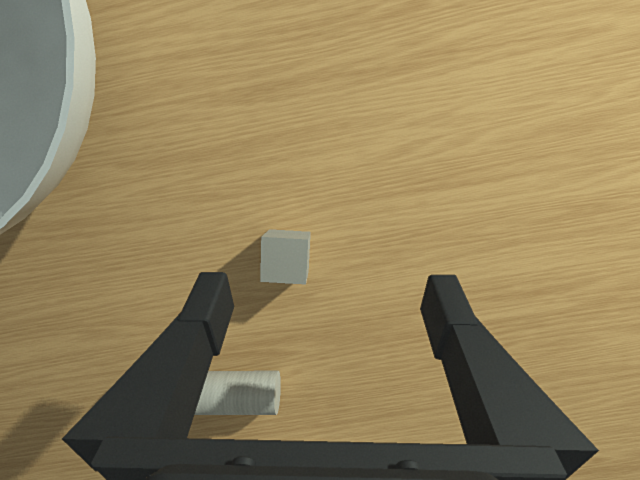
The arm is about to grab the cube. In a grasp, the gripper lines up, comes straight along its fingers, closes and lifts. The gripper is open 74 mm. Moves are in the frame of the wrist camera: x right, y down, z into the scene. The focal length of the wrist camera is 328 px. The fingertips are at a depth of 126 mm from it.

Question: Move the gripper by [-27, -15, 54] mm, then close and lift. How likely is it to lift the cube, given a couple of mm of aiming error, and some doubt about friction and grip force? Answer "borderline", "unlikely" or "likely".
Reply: likely

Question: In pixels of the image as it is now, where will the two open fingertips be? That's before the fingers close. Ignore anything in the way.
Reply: [209, 248] and [343, 249]

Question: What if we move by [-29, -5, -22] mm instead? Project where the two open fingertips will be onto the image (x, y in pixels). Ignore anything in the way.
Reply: [122, 286] and [354, 289]

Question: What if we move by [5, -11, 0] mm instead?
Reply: [244, 261] and [436, 262]

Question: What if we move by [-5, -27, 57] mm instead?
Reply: [250, 226] and [382, 227]

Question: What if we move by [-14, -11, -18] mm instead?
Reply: [175, 266] and [398, 269]
